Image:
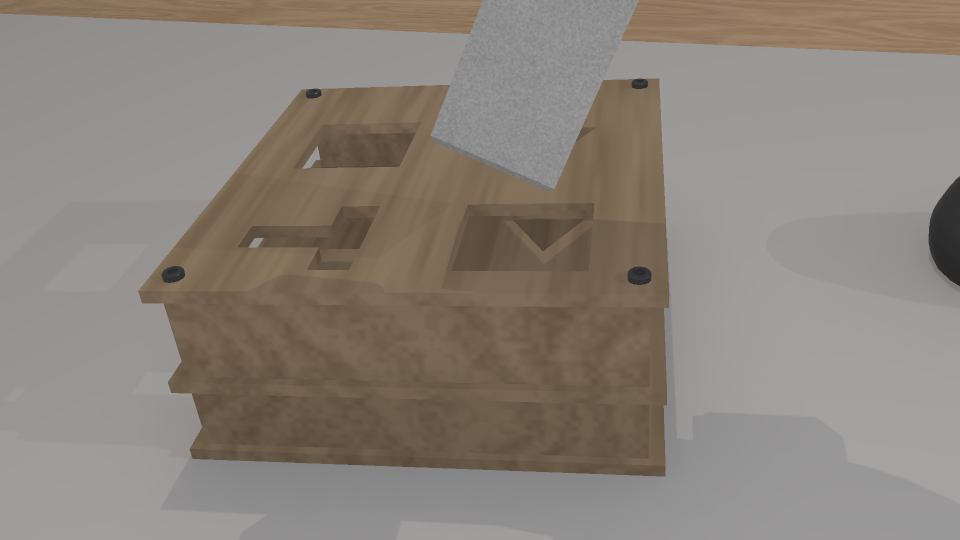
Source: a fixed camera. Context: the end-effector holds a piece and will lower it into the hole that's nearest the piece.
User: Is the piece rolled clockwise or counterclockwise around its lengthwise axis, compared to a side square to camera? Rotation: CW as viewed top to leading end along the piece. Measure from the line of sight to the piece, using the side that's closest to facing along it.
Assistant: clockwise
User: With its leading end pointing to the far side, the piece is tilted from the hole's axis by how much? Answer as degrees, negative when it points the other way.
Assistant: -9
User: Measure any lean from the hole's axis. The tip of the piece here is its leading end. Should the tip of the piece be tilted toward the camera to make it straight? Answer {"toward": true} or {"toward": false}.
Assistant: {"toward": false}
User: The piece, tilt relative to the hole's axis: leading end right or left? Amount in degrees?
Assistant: left, 27 deg
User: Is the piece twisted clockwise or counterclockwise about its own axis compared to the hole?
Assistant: clockwise
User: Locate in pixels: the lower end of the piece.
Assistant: (498, 153)
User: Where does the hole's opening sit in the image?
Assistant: (523, 235)
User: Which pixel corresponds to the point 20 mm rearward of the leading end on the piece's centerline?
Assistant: (536, 61)
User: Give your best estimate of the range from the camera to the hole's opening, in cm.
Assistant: 20.1 cm
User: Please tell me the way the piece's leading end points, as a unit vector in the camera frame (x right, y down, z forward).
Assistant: [-0.37, 0.86, 0.35]
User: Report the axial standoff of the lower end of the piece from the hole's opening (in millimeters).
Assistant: 19.0 mm
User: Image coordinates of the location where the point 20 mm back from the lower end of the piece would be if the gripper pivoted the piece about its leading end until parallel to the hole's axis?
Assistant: (490, 58)
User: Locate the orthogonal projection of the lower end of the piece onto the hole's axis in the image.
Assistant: (517, 153)
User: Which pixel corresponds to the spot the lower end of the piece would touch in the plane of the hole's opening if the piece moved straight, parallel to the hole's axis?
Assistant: (504, 235)
